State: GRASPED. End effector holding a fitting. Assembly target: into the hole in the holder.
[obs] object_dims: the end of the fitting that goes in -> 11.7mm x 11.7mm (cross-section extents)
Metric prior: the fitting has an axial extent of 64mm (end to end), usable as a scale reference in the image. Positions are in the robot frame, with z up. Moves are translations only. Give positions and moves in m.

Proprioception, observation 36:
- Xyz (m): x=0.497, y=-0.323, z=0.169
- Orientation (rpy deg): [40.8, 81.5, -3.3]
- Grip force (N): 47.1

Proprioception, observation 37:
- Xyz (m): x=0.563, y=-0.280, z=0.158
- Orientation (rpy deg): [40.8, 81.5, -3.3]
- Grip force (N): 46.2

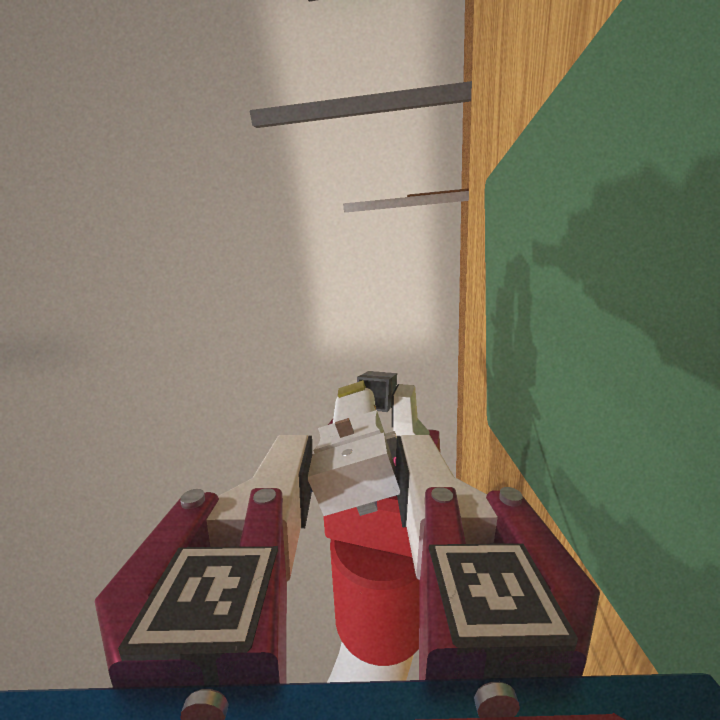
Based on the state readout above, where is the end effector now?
x=0.563, y=-0.280, z=0.158
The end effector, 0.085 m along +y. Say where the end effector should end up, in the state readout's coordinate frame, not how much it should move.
x=0.563, y=-0.195, z=0.158
